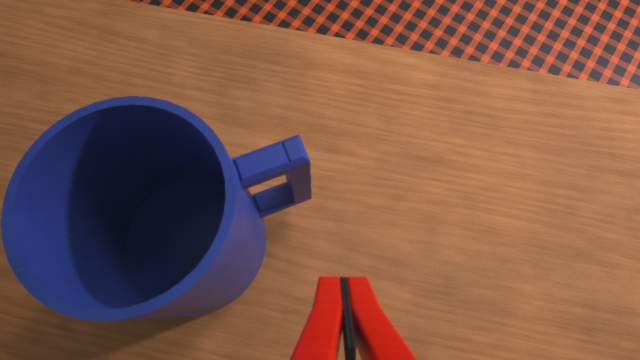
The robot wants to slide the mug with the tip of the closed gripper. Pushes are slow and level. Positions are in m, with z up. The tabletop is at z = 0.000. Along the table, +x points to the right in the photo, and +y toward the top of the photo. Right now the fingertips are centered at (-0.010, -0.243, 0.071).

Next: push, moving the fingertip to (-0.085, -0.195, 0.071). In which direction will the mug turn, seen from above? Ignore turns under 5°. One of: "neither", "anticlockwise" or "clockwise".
anticlockwise
